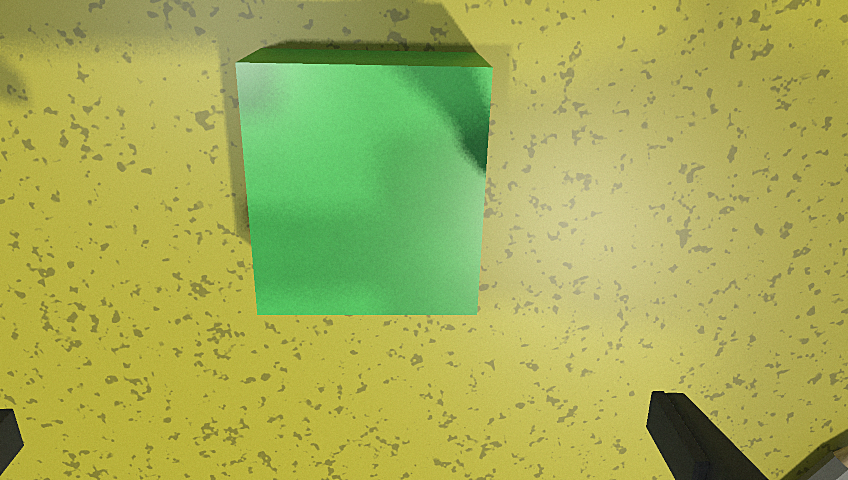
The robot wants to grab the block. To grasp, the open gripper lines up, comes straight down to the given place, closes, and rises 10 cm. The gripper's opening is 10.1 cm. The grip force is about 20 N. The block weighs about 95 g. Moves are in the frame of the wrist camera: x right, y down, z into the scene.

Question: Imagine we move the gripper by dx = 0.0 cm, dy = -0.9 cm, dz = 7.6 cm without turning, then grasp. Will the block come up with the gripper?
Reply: No
